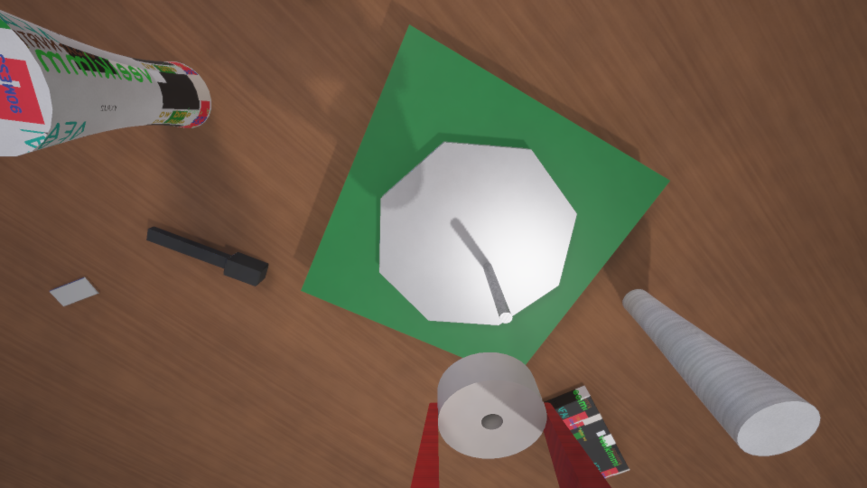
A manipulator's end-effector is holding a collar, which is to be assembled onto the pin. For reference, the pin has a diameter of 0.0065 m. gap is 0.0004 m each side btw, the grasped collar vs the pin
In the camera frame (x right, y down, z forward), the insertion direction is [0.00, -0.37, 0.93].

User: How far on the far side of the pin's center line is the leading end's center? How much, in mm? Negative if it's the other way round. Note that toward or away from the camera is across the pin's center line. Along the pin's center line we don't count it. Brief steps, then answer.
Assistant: Leading end at (486, 390), pin at (505, 317)
Gap along the axis ≈ 47.8 mm
Pushed straight on, it lands at (471, 316)
Its miss has a component of 9.9 px toward the camera
Scale that way ≈ 1.63 px/mm
Offset = 9.9 / 1.63 = 6.1 mm
Final answer: -6.1
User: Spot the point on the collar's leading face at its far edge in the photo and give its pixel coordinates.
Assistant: (496, 424)
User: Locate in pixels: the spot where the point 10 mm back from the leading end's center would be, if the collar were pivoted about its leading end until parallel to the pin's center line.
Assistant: (490, 414)
